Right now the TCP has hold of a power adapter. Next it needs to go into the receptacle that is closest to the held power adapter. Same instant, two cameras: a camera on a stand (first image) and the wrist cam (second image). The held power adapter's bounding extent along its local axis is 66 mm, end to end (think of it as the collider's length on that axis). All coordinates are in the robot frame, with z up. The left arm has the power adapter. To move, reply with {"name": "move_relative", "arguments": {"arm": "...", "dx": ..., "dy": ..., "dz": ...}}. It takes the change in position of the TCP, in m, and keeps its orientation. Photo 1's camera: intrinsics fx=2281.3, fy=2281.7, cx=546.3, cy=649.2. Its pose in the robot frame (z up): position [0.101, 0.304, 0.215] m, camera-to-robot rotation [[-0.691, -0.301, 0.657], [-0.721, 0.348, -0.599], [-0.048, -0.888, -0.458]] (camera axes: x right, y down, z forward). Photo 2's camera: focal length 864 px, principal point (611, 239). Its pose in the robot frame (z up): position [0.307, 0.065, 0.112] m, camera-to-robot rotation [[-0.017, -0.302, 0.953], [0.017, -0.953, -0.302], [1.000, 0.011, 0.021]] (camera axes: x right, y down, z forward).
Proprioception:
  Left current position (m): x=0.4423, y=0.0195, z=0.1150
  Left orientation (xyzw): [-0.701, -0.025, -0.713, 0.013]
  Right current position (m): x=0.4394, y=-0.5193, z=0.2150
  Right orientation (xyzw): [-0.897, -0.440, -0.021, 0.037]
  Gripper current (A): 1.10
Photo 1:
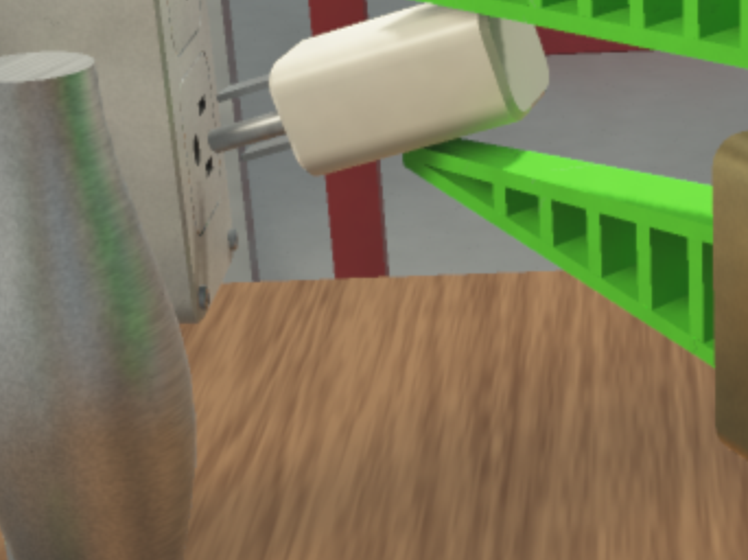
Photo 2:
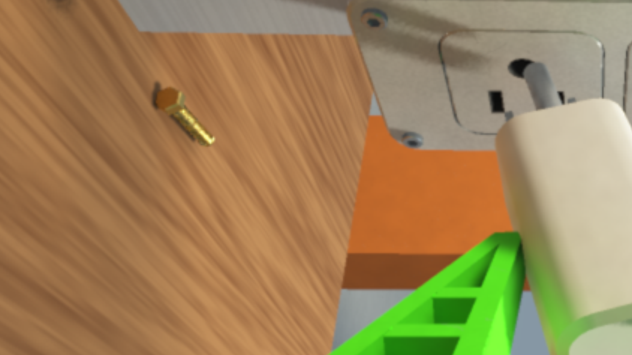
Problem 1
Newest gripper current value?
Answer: 1.10 A

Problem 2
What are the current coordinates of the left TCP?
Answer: x=0.4423, y=0.0195, z=0.1150
